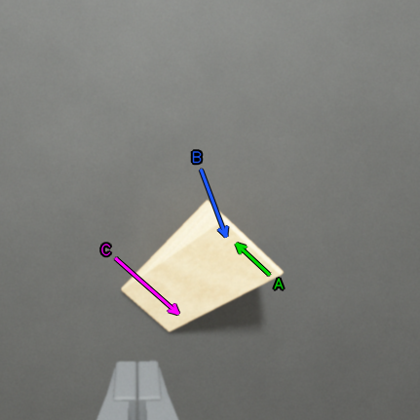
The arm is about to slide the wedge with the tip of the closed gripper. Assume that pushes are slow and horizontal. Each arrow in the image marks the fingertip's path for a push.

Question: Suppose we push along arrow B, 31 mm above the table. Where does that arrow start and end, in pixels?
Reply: From [201, 170] to [225, 235]

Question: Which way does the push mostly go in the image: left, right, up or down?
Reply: down

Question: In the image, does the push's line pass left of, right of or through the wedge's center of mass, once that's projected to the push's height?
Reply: Right of it

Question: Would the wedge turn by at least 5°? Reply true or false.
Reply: true
